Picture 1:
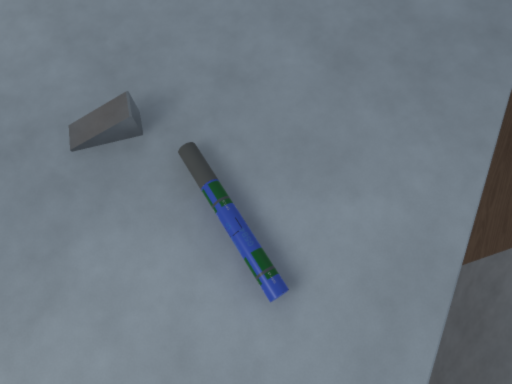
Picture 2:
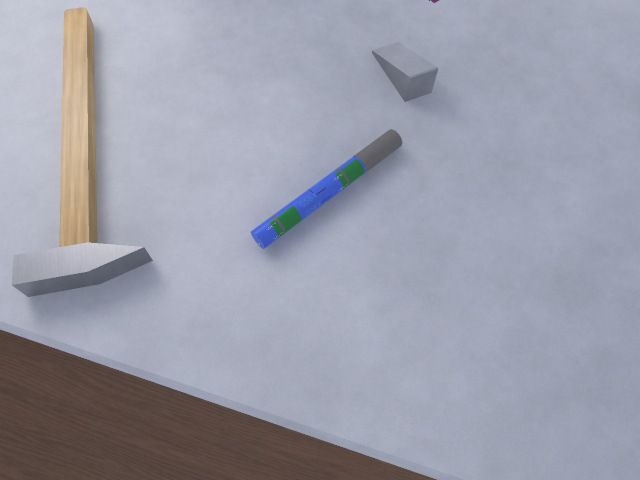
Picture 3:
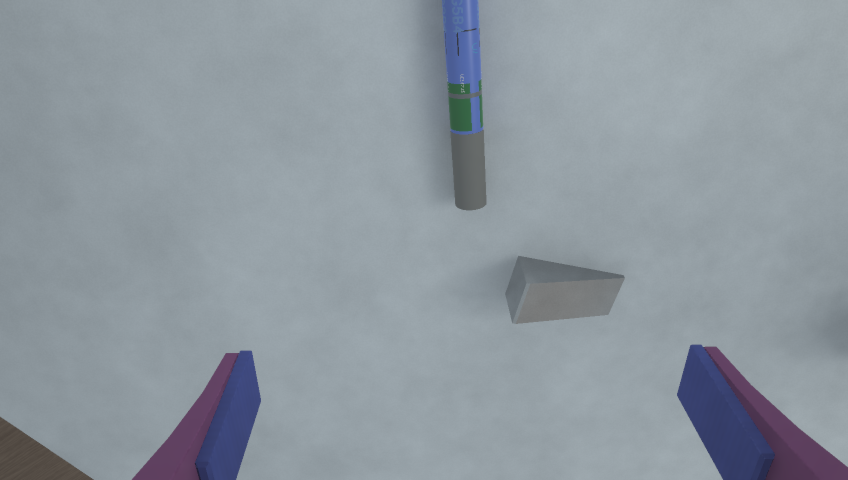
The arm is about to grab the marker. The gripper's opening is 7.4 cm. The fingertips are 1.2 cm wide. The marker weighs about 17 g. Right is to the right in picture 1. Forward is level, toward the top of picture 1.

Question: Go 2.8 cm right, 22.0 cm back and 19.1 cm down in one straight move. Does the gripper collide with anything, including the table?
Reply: No
